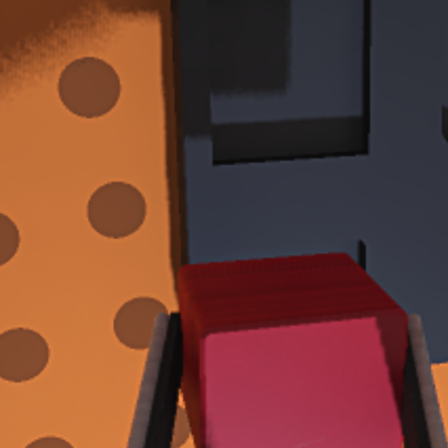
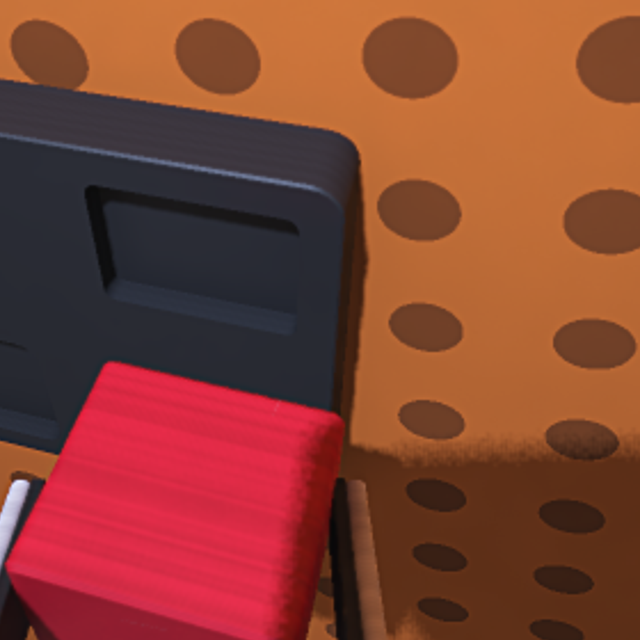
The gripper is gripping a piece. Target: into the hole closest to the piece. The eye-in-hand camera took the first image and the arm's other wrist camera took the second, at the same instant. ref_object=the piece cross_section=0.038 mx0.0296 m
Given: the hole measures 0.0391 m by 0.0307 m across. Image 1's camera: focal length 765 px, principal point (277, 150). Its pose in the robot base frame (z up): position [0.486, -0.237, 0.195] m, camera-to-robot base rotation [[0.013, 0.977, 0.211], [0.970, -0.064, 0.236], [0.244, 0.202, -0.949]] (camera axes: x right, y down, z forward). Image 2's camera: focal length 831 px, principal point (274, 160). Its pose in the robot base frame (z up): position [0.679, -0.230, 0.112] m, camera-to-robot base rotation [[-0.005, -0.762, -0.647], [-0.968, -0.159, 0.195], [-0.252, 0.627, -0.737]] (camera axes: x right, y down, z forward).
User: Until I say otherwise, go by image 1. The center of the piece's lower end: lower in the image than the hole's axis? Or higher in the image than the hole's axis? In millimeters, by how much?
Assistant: 8.4 mm higher
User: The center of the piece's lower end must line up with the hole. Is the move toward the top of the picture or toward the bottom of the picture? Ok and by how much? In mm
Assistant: 8.4 mm down
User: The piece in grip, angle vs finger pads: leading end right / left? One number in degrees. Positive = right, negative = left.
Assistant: -14.9
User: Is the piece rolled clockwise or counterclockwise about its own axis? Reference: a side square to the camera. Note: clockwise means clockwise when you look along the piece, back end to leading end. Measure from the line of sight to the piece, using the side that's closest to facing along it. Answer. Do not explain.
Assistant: Clockwise
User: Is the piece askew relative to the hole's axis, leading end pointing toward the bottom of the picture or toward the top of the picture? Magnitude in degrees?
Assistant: 0.0 degrees
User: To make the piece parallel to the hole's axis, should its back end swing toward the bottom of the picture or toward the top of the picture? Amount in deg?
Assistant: 0.0 degrees
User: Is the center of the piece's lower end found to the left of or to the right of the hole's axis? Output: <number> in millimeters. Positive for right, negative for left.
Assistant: -14.1
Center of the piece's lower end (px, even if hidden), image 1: (265, 321)
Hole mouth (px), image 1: (294, 302)
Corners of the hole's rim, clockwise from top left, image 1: (218, 253), (366, 238), (364, 347), (221, 366)
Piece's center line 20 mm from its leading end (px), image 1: (289, 364)
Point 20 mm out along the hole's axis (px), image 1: (316, 335)
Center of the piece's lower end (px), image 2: (224, 436)
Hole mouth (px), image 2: (193, 263)
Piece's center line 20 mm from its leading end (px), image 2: (183, 558)
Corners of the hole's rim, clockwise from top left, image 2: (81, 183), (299, 221), (296, 337), (105, 297)
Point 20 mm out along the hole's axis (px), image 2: (154, 350)
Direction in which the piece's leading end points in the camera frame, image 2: [0.25, -0.63, 0.74]
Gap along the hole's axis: 27.3 mm
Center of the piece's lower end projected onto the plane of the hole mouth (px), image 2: (268, 308)
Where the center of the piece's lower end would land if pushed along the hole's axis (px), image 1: (240, 276)
